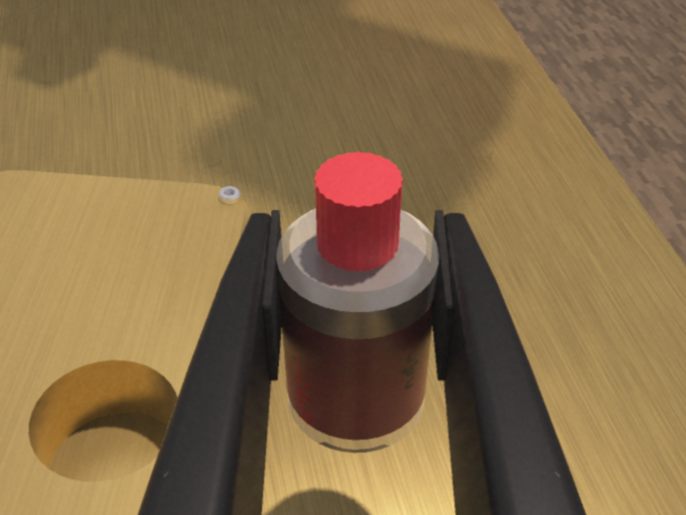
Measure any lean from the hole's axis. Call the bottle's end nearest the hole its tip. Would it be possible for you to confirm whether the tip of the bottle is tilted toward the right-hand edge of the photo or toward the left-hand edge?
It is tilted toward the right-hand edge.

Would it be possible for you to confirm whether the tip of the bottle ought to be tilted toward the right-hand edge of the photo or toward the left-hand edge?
It ought to be tilted toward the left-hand edge.

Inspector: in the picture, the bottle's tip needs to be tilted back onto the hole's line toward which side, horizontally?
Left

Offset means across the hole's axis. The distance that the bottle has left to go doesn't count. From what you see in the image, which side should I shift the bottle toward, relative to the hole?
The left

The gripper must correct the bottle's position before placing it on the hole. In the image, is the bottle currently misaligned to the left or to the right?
To the right
